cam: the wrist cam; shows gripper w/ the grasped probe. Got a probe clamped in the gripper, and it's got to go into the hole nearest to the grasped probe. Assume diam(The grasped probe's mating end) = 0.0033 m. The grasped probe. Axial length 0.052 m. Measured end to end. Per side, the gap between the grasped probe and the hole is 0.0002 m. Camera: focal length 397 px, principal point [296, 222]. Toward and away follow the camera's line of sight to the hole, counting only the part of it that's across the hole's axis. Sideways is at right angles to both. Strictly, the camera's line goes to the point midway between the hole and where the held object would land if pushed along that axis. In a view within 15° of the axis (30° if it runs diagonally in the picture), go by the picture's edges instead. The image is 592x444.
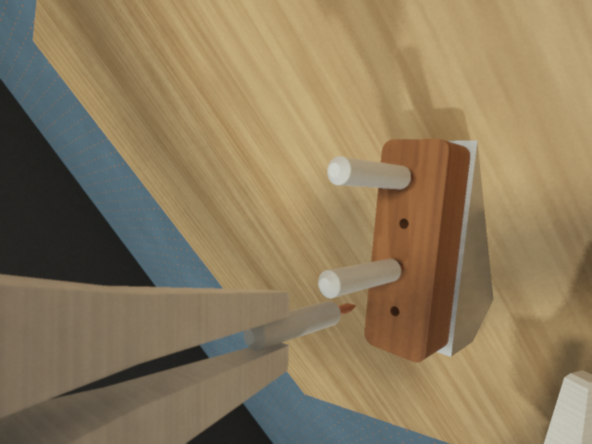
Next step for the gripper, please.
Tilt the probe's tail end 3.6 deg to the far side, pivoting on its tip. Move the probe 6.4 mm toward the bottom of the picture and 7.1 mm to the near side. Then guide it straight in.
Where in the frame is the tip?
[355, 305]
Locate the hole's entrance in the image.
[394, 311]
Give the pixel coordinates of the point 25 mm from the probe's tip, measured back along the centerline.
[313, 318]
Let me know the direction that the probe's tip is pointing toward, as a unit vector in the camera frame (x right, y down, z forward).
[0.64, 0.01, 0.77]
